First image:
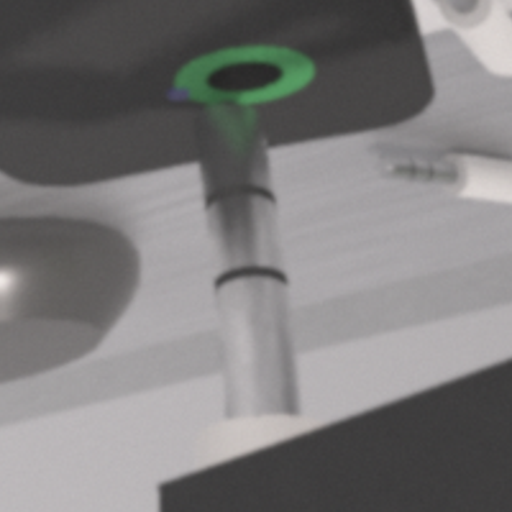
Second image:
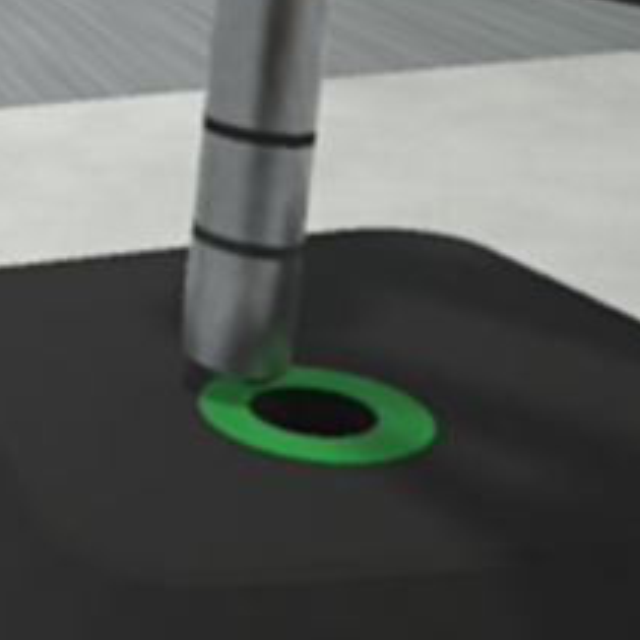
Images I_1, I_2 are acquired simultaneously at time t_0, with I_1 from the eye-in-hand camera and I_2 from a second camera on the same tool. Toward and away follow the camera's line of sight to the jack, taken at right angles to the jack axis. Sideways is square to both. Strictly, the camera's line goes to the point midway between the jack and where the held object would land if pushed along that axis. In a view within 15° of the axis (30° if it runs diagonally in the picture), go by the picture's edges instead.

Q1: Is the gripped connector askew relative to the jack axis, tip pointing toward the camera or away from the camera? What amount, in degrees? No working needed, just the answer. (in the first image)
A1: 11° away
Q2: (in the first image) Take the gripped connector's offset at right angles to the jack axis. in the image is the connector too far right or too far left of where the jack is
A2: too far left
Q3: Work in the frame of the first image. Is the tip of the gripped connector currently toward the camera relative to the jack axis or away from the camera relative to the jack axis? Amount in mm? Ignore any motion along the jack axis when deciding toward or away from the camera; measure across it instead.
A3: 3.8 mm away
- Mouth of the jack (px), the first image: (244, 76)
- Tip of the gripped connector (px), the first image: (225, 113)
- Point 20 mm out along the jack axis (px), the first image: (281, 303)
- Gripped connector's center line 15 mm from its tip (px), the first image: (248, 265)
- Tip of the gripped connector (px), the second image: (232, 369)
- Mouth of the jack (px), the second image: (311, 411)
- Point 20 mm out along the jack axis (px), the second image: (272, 112)
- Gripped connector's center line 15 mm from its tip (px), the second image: (255, 155)
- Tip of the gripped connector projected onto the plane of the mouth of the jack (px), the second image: (235, 394)
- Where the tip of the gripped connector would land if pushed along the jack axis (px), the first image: (222, 95)
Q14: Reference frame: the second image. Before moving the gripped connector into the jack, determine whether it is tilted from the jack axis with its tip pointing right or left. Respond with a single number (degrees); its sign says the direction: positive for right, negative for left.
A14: -11
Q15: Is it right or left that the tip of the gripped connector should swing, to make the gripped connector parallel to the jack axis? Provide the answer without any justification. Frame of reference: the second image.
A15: Right
